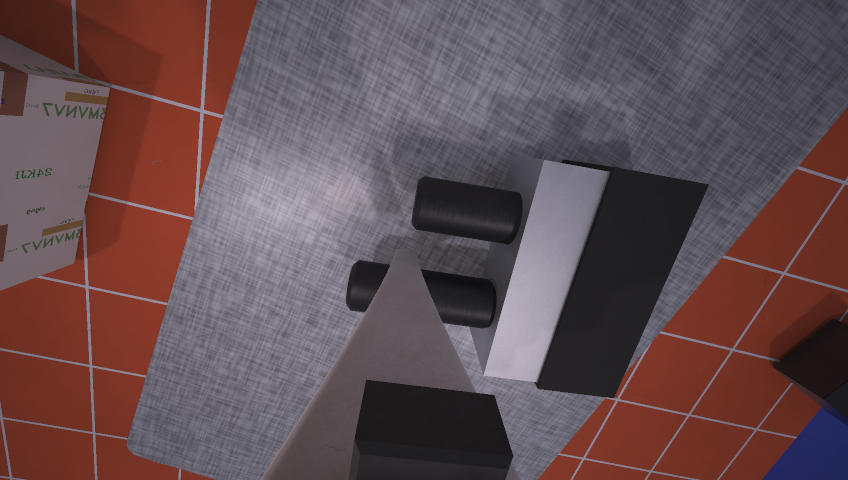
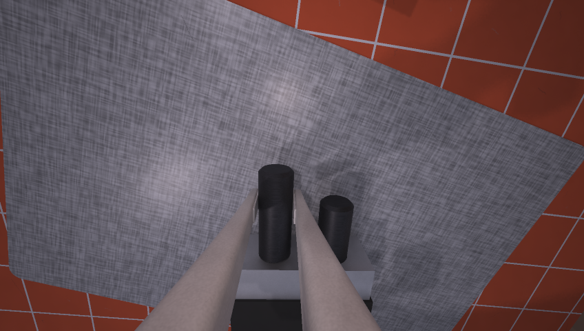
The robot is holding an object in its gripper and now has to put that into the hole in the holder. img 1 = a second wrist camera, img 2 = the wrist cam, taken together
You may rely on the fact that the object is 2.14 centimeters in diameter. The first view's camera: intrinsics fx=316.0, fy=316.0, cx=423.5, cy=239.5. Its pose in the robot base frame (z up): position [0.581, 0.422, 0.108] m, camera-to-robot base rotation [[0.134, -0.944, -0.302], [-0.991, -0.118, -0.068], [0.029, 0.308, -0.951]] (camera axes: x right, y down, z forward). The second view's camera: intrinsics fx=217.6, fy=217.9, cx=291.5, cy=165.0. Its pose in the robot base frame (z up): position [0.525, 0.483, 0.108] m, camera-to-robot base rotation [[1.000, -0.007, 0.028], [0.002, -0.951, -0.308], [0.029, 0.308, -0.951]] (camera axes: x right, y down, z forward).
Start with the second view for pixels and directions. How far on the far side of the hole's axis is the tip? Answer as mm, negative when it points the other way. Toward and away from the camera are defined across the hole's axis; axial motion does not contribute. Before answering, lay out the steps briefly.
The second view: tip at x=274, y=253, hole at x=274, y=252
The first view: tip at x=489, y=304, hole at x=489, y=302
Let g be the gap along the axis, d the offset away from the second view's camera, and s the offset to the right in the second view
s ≈ 0.0 mm
In the second view it looks -0.9 mm out along the axis: 0.77 g + 0.64 d = -0.9
In the first view it looks -0.3 mm out along the axis: 0.95 g + 0.27 d - 0.13 s = -0.3
Solving: g = 0.1 mm, d = -1.6 mm
Answer: -1.6

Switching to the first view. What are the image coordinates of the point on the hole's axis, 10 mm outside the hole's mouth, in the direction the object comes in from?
x=467, y=299

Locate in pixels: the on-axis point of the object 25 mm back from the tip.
x=433, y=296

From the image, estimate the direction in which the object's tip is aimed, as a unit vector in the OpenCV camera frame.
[0.98, 0.15, 0.08]

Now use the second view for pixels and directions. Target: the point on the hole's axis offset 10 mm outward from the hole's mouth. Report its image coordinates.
x=274, y=239

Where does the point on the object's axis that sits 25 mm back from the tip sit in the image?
x=275, y=221

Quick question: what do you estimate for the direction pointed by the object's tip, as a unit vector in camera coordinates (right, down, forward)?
[-0.04, 0.95, 0.31]

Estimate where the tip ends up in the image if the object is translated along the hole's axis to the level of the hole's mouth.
x=274, y=253

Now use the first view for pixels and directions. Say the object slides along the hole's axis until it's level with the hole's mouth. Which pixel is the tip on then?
x=489, y=304

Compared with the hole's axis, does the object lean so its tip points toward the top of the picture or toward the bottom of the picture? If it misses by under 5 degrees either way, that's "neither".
neither
